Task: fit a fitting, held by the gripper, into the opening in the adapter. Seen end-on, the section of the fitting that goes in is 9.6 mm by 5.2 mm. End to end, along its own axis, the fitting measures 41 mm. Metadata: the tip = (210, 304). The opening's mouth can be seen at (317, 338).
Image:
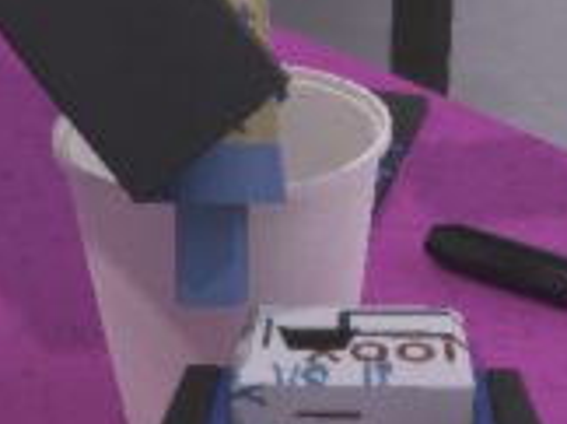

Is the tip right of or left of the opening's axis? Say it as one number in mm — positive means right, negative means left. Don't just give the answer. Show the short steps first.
Tip at (210, 304), opening at (317, 338)
Gap along the axis ≈ 4.0 mm
Pushed straight in, it lands at (212, 332)
Its miss has a component of 105.2 px left
Scale that way ≈ 7.72 px/mm
Offset = 105.2 / 7.72 = 13.6 mm
Answer: -13.6

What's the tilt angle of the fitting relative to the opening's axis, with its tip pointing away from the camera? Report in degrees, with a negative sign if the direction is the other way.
-21

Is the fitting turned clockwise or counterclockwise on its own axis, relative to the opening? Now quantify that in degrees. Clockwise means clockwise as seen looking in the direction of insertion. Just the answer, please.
counterclockwise, 4°

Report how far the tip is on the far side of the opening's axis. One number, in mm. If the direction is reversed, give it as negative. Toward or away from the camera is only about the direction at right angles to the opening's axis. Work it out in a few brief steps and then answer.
Tip at (210, 304), opening at (317, 338)
Gap along the axis ≈ 4.0 mm
Pushed straight in, it lands at (212, 332)
Its miss has a component of 9.2 px farther from the camera
Scale that way ≈ 3.66 px/mm
Offset = 9.2 / 3.66 = 2.5 mm
Answer: +2.5

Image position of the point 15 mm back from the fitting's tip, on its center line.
(210, 187)

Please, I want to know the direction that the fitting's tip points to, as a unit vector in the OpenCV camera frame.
[0.00, 1.00, 0.02]

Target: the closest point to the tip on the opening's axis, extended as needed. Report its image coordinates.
(317, 311)
